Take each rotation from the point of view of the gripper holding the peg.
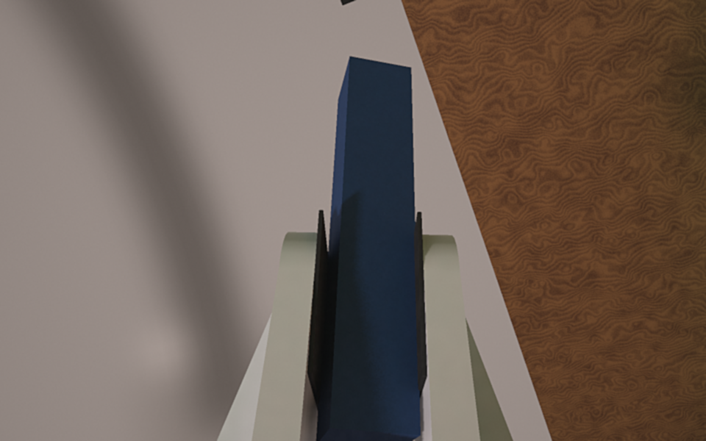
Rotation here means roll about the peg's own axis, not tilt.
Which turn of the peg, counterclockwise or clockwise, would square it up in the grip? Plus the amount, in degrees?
13° counterclockwise
